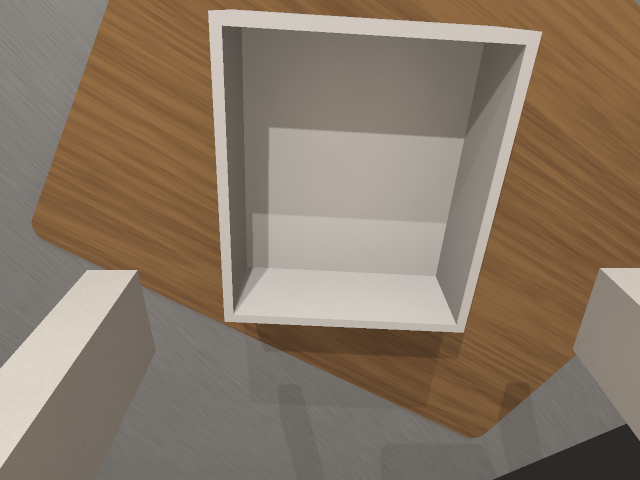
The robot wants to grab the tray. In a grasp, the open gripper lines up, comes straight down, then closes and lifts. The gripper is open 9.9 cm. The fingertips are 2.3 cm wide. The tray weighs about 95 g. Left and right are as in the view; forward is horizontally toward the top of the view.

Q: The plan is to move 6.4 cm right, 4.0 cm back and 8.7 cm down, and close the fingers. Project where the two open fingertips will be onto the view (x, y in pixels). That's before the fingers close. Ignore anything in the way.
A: (376, 263) and (600, 262)

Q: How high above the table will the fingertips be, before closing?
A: 2.7 cm

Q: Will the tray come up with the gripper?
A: Yes
